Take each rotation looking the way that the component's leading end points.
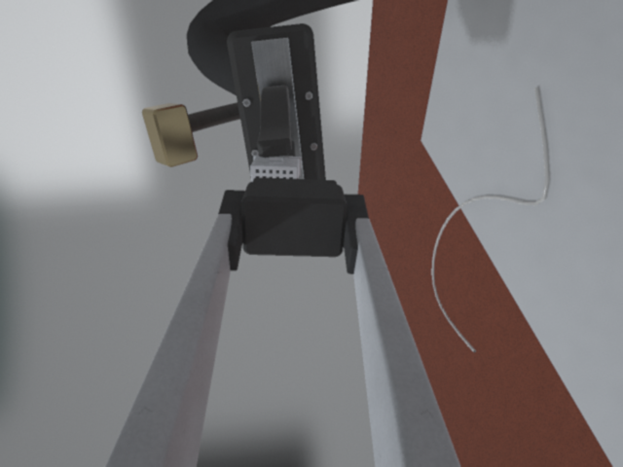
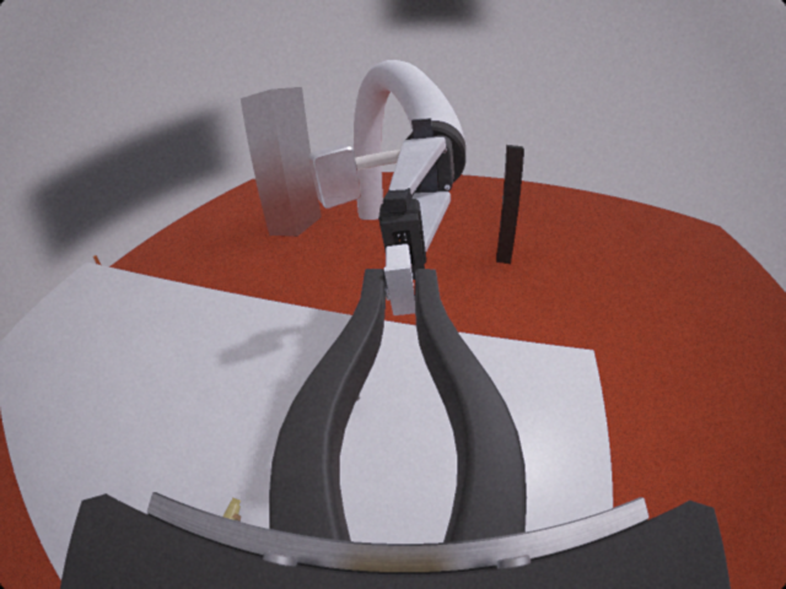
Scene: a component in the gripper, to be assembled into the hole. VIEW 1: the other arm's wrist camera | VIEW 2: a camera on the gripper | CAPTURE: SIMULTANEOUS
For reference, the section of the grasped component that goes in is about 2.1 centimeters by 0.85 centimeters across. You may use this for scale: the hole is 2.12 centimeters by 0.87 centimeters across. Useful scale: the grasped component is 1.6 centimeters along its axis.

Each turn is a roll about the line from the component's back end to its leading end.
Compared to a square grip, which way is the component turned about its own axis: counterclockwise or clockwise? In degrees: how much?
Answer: counterclockwise, 7 deg
